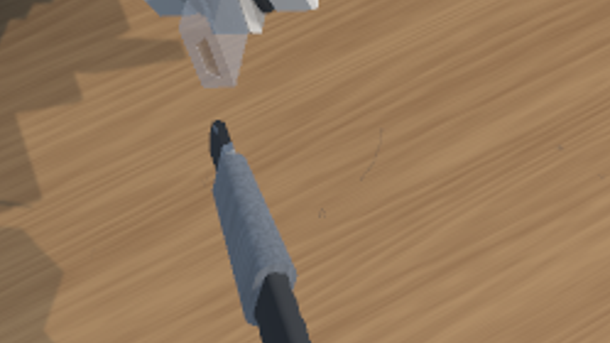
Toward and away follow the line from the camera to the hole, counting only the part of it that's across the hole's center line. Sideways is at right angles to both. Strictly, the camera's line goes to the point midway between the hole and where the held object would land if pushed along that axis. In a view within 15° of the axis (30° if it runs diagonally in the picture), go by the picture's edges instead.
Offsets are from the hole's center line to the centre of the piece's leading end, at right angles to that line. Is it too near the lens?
No
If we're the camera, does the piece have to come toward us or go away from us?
toward us
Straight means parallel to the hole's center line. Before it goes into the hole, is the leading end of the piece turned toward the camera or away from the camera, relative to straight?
away
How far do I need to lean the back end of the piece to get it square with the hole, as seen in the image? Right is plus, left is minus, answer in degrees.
-19°
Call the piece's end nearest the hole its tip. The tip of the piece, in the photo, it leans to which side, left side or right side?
left
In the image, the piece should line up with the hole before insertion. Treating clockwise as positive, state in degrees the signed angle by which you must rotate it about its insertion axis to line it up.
-29°
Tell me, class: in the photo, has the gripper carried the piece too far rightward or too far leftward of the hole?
It has carried it too far rightward.
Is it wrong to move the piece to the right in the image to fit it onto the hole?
Yes
